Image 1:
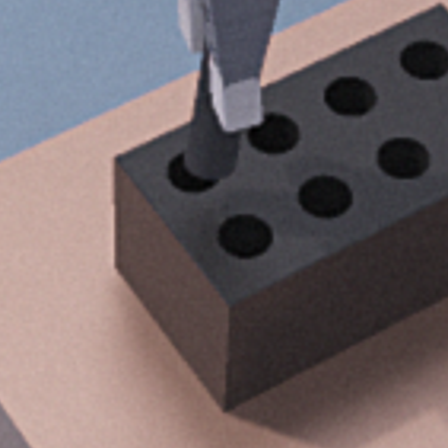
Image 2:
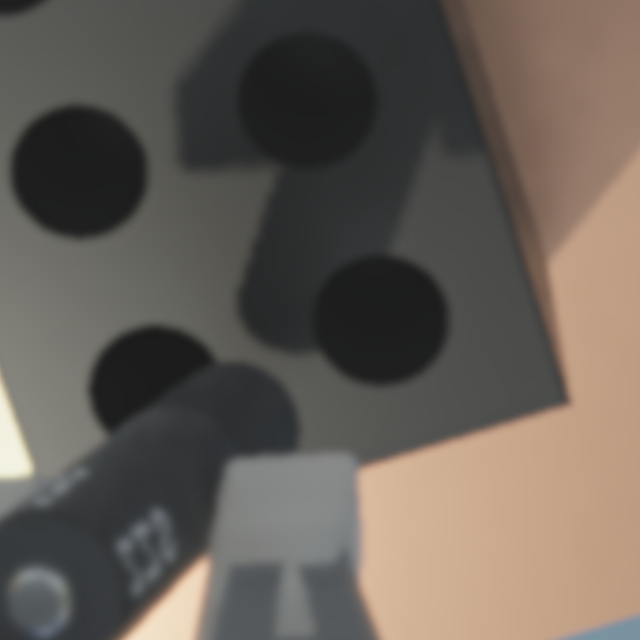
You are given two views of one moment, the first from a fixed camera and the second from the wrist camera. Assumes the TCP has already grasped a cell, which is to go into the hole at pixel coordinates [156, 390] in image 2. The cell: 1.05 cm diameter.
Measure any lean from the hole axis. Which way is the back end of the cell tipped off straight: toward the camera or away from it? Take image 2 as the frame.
The back end is tipped toward the camera.
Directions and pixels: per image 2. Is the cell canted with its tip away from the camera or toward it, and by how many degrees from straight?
Tip away from the camera, 6°
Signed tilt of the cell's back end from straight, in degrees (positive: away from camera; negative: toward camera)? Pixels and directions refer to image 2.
-6°
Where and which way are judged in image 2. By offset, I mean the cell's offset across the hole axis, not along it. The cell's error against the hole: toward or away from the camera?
Toward
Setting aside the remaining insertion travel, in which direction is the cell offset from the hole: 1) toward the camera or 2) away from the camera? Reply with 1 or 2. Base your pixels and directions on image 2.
1
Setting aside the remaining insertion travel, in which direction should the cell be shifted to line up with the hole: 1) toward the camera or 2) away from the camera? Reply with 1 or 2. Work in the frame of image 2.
2
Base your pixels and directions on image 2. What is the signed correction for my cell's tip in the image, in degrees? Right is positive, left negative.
-12°
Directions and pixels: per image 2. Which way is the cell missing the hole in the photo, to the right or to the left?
It's missing it to the right.
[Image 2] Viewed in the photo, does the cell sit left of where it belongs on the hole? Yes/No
No
